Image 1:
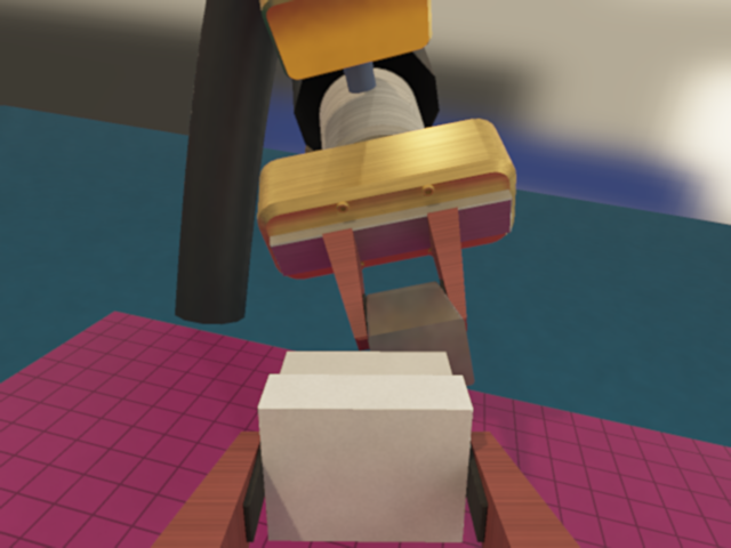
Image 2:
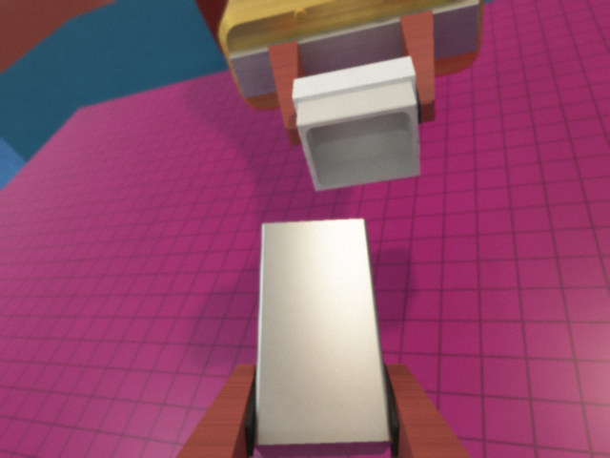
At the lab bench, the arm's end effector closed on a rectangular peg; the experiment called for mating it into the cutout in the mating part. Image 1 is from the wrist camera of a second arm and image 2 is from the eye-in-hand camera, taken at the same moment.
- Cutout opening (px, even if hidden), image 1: (366, 404)
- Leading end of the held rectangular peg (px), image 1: (421, 360)
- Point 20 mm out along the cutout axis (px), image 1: (367, 360)
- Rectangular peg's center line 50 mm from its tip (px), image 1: (406, 314)
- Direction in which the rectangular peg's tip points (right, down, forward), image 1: [0.01, 0.19, -0.98]
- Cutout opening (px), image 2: (361, 151)
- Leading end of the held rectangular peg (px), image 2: (314, 242)
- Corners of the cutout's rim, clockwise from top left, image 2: (303, 129), (410, 110), (414, 172), (319, 187)
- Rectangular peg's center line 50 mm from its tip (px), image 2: (322, 440)
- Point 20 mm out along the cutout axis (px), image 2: (365, 197)
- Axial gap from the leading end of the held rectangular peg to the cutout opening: 29 mm
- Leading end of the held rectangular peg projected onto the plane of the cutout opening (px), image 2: (316, 172)
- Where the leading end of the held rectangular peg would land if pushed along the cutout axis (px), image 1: (433, 423)
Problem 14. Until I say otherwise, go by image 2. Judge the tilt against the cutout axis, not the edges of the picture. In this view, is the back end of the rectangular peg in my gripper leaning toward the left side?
No
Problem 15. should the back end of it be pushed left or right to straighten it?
left
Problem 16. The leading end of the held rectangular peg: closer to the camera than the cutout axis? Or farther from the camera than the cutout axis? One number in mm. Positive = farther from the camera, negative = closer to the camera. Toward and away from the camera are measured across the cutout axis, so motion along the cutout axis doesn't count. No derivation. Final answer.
+7
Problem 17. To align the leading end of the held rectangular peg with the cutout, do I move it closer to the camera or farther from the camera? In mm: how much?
Closer, 7 mm
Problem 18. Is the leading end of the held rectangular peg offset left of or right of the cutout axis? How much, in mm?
Left, 14 mm
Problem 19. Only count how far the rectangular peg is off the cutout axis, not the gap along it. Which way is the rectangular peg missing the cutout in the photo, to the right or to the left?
It's missing it to the left.
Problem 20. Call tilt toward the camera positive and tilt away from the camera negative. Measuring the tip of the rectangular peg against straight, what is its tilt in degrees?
+9°
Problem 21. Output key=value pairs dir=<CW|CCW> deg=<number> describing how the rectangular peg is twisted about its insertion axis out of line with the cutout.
dir=CW deg=11
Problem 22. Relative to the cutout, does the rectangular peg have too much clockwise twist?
Yes.
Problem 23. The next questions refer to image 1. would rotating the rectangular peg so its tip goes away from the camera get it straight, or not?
yes
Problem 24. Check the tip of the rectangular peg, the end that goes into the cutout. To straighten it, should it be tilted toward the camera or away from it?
Away from it
